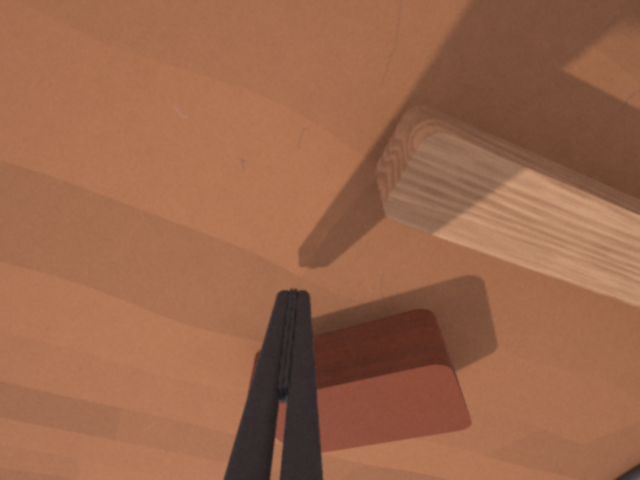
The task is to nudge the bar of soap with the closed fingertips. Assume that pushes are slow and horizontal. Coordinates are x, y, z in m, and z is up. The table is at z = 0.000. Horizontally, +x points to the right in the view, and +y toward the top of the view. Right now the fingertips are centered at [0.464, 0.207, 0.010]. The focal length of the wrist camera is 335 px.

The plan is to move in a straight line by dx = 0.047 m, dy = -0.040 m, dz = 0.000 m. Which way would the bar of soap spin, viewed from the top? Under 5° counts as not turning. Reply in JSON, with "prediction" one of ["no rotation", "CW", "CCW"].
{"prediction": "CW"}

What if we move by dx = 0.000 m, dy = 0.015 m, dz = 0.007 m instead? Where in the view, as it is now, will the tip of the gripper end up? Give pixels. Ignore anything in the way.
[289, 276]

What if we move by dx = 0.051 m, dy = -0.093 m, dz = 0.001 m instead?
[407, 430]

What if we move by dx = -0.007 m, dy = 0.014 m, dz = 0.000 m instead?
[267, 263]

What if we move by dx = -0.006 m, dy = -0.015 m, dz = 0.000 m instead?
[279, 325]
